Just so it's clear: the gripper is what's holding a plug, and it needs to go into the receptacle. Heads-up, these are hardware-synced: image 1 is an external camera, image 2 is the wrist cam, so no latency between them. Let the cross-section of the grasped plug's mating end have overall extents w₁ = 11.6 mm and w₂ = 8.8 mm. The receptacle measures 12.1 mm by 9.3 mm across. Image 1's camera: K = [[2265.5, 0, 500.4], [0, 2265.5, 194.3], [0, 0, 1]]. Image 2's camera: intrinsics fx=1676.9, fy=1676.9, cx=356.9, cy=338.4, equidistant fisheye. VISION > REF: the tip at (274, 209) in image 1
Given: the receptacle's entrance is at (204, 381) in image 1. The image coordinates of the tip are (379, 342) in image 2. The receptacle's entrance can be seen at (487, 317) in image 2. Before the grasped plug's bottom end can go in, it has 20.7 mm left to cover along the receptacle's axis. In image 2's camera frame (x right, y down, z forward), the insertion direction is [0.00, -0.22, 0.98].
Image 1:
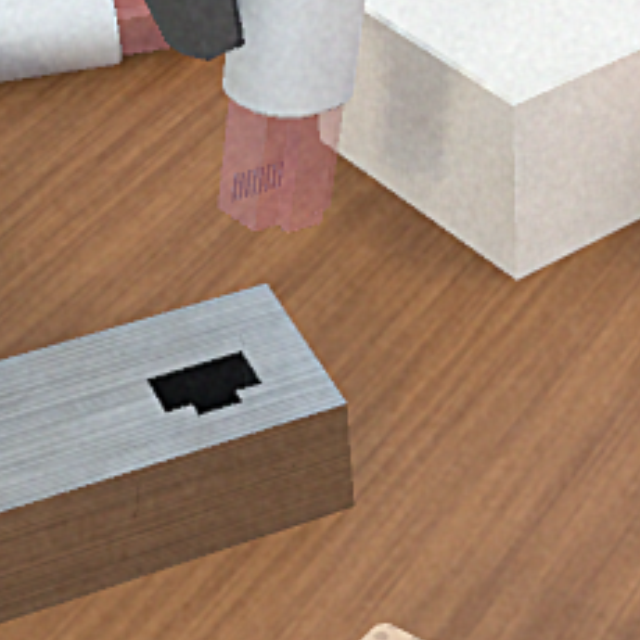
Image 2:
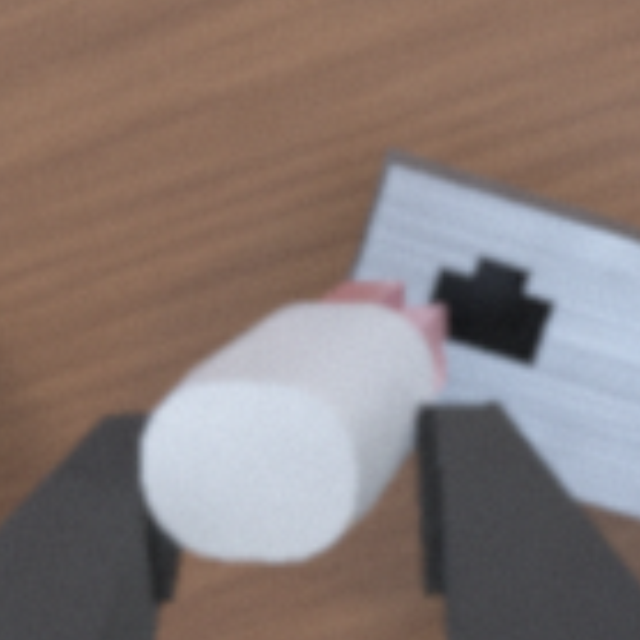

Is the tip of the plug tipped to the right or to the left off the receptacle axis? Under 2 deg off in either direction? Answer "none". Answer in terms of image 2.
right
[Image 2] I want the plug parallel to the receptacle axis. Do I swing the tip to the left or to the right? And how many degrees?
left, 12 deg
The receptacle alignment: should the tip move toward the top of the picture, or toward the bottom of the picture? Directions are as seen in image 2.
down
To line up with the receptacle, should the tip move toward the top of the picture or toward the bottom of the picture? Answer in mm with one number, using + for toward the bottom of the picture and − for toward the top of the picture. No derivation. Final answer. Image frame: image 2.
2.2
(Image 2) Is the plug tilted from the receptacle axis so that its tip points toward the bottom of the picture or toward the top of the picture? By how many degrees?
down, 1 deg
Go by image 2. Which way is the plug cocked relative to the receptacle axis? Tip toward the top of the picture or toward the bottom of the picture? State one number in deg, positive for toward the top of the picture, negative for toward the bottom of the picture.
-1
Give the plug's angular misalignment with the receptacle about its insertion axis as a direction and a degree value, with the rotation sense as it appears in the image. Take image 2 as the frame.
anticlockwise 20 deg
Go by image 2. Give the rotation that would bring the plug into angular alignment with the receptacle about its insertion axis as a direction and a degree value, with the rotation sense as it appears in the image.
clockwise 20 deg
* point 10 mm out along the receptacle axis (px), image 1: (196, 314)
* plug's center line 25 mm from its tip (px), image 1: (297, 11)
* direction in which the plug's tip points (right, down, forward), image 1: [-0.15, 0.88, 0.45]
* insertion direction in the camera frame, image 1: [0.02, 0.83, 0.56]
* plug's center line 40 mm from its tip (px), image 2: (254, 465)
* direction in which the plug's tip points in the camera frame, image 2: [0.21, -0.19, 0.96]
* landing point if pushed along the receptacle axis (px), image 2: (376, 295)
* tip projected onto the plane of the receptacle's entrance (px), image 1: (287, 349)
